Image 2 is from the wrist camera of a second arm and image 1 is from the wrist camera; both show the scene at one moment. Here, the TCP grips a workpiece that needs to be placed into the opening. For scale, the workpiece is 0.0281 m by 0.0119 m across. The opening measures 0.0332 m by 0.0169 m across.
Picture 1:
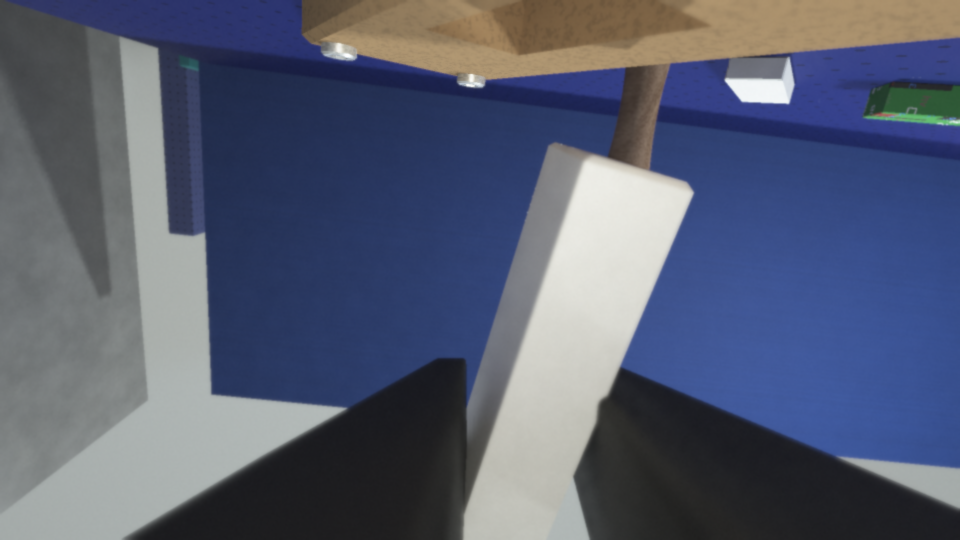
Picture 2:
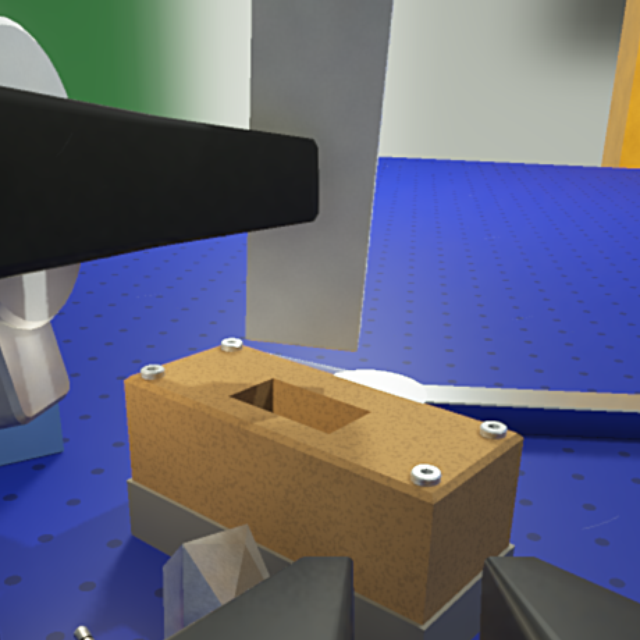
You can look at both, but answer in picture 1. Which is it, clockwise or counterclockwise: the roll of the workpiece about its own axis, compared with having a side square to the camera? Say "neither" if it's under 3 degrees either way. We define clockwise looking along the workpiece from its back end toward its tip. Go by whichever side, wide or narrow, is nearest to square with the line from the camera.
clockwise
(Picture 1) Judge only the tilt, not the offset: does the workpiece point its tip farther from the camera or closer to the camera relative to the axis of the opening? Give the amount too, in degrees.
closer, 2 degrees
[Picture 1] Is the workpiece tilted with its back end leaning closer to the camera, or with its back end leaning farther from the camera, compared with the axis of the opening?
farther
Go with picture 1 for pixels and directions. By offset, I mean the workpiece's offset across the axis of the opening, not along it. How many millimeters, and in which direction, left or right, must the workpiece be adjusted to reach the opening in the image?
10.1 mm, left
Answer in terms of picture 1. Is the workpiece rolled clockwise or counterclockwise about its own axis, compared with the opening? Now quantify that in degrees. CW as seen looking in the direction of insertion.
counterclockwise, 34 degrees
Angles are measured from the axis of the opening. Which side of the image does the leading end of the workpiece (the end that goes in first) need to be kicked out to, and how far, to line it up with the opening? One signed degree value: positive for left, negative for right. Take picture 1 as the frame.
9°
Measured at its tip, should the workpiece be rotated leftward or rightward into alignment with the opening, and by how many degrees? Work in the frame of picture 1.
Leftward, 9°
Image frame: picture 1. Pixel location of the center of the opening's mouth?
x=547, y=28
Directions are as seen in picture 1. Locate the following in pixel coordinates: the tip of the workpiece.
x=607, y=158
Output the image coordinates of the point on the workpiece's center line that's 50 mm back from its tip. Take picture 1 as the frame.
x=501, y=457
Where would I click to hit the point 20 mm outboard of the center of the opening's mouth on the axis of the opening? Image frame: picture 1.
x=524, y=191
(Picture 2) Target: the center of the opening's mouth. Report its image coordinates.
x=299, y=404
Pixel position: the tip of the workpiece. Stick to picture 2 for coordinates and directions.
x=304, y=336
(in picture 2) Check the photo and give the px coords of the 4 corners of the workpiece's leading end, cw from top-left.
x=256, y=321, x=357, y=333, x=354, y=352, x=248, y=340
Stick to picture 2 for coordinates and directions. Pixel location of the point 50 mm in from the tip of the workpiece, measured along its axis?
x=316, y=138
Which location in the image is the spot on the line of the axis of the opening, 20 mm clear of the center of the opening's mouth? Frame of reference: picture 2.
x=299, y=328
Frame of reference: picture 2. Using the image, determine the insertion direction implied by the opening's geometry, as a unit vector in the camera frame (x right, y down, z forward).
[-0.04, 0.92, 0.40]
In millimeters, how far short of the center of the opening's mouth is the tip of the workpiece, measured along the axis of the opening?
14.4 mm
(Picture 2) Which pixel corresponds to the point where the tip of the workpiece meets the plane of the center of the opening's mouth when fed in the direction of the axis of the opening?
x=303, y=388
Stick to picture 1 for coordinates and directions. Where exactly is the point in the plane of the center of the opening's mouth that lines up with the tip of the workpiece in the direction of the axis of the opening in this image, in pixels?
x=629, y=38
